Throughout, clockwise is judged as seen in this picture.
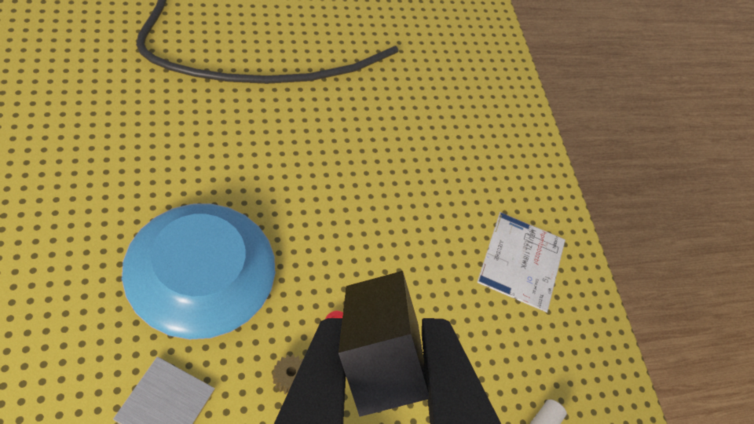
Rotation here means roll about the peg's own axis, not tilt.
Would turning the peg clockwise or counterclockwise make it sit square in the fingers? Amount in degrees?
clockwise, 16.1 deg
